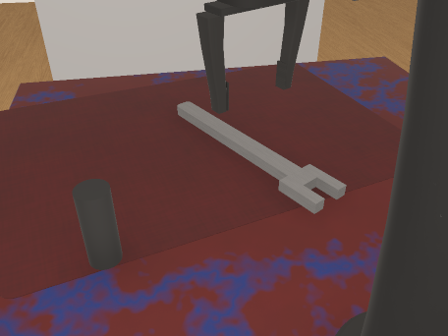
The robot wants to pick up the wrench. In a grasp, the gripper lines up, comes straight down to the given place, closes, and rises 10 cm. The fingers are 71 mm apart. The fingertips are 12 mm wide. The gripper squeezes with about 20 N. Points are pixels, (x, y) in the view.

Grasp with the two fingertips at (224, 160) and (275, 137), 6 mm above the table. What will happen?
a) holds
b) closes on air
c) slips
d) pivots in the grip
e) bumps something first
a
